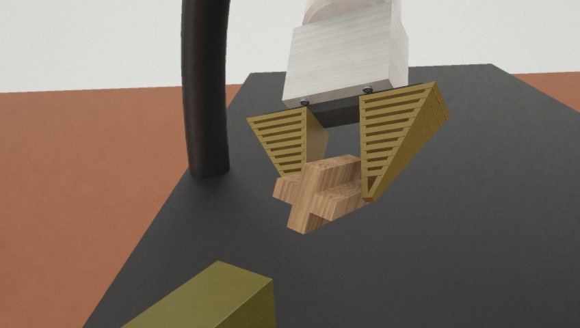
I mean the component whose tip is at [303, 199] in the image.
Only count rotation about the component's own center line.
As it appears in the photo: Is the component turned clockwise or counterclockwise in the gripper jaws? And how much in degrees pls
Clockwise, 26°

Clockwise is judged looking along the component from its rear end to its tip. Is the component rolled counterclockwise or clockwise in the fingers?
Counterclockwise
